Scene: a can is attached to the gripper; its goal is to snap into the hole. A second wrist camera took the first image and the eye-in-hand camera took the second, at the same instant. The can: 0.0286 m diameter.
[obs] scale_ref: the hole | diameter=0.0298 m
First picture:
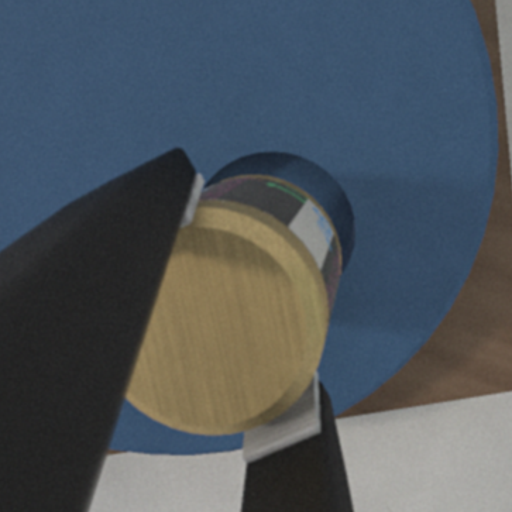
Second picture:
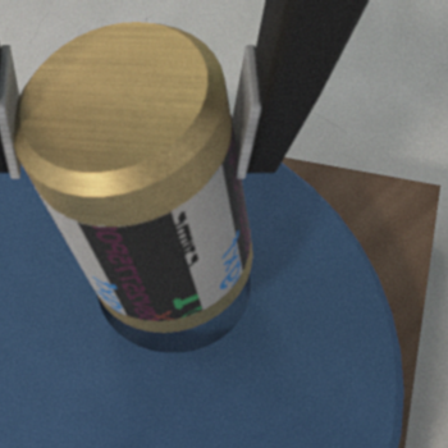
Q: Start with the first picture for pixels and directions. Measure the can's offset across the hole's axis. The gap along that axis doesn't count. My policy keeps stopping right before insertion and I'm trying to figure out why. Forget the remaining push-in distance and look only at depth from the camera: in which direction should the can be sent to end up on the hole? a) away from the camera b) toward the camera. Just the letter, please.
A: b
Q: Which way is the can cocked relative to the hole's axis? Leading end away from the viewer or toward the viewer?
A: Away
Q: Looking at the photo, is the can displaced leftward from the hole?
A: Yes
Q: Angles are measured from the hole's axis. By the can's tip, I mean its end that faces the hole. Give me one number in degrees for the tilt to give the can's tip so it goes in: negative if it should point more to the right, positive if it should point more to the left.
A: +6°
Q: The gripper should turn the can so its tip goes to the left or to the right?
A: So the tip goes to the left.
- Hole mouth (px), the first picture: (273, 232)
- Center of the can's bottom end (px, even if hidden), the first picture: (257, 258)
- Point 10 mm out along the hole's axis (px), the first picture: (270, 251)
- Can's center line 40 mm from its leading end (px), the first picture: (207, 324)
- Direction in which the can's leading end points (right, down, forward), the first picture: [0.07, -0.24, 0.97]
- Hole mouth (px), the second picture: (173, 282)
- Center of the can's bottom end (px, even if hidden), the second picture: (172, 265)
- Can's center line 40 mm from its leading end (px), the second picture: (116, 107)
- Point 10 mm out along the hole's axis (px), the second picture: (172, 255)
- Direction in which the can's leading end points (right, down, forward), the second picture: [0.24, 0.41, 0.88]
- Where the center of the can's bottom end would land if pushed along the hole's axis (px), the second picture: (173, 293)
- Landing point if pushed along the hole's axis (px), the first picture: (262, 237)
